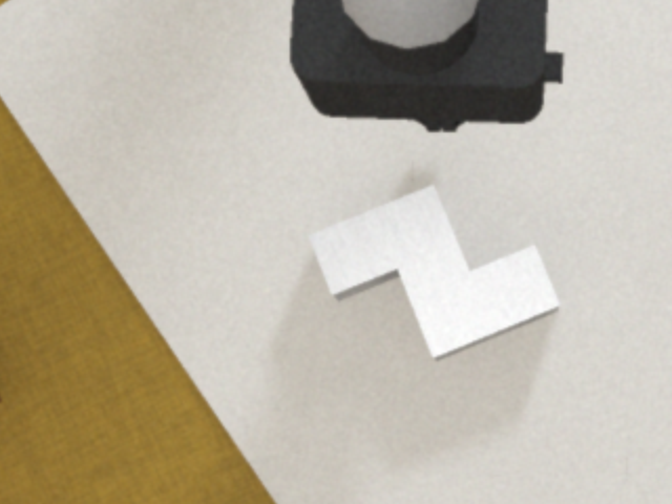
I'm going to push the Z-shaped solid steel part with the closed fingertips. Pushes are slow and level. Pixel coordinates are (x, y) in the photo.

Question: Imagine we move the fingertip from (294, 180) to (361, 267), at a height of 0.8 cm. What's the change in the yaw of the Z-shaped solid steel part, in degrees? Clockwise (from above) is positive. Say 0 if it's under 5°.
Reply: -14
